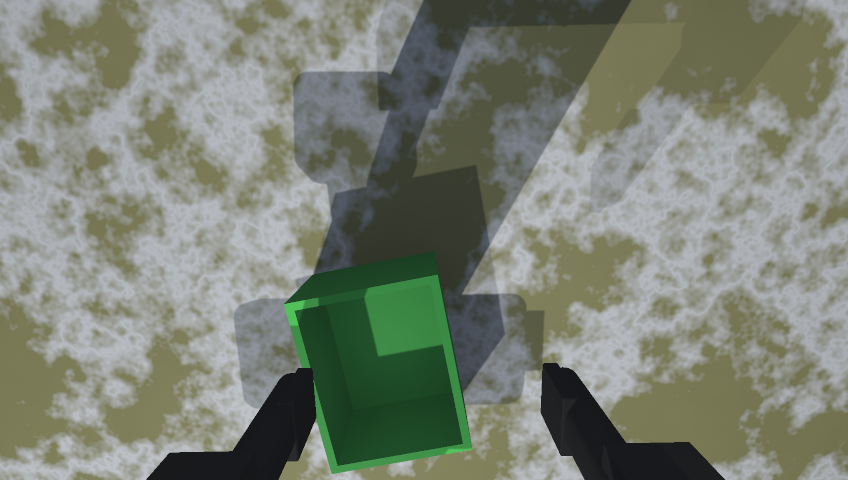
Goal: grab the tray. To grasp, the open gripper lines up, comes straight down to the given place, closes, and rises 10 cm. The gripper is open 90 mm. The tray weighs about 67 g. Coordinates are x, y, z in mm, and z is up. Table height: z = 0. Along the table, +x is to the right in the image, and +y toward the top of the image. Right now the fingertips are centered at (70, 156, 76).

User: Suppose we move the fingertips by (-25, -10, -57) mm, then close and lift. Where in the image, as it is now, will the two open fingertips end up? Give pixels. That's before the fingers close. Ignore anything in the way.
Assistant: (298, 348) and (463, 345)

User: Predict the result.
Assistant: It's held firmly, and lifts cleanly.
